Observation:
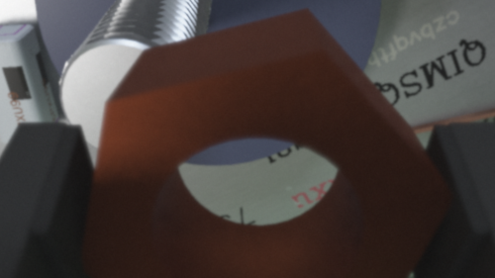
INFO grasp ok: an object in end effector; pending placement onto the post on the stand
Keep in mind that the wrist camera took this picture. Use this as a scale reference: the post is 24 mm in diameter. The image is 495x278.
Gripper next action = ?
Swing the object's rear end 3 degrees to the right and 3 degrees further from the camera, pivoting on its leading end. Shift the object 22.7 mm to the left and 5.5 mm further from the camera. Then push it straight on.
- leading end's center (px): (257, 156)
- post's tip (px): (124, 104)
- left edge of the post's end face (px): (62, 90)
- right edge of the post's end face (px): (184, 117)
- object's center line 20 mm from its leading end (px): (256, 233)
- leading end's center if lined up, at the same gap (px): (100, 156)
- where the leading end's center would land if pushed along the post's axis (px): (255, 104)
